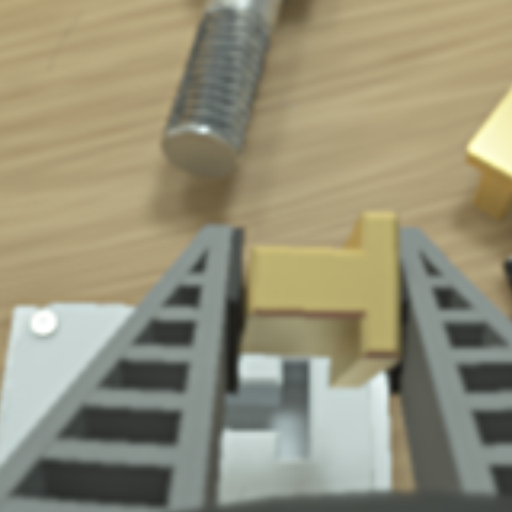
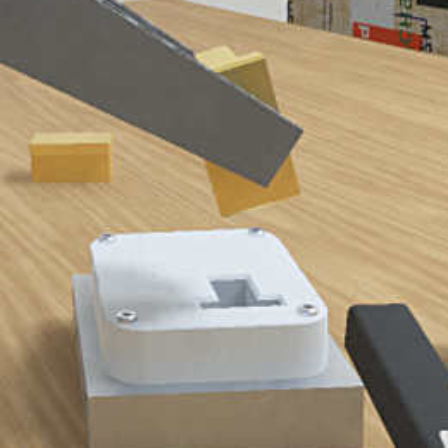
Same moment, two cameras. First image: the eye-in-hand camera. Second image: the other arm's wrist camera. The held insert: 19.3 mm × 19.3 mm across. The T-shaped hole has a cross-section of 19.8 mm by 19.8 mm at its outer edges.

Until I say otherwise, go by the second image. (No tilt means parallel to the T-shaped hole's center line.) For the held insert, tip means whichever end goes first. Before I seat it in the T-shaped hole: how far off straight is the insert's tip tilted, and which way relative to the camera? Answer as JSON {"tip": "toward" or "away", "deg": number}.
{"tip": "away", "deg": 6}

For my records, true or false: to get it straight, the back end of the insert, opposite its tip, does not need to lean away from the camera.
False

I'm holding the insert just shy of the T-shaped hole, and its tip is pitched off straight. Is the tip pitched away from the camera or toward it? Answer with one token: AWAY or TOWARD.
AWAY

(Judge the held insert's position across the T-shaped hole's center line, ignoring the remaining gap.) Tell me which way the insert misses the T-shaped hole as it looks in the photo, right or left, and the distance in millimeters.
Right, 5 millimeters

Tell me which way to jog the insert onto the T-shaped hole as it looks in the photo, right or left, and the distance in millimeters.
Left, 5 millimeters

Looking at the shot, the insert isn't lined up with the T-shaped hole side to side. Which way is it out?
Right

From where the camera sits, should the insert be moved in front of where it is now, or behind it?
behind

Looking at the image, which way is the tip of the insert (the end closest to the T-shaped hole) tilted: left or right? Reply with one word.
right

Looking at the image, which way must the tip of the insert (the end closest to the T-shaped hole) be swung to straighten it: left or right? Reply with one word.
left

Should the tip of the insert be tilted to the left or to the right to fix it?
The tip should be tilted to the left.
